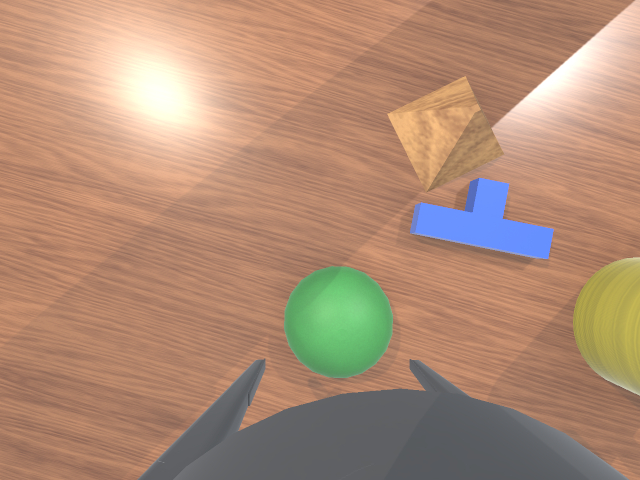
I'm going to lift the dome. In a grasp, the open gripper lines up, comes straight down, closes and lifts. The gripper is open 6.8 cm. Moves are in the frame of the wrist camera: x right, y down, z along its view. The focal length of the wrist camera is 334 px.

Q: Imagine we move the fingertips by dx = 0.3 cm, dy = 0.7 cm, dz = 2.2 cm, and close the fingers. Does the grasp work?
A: No.
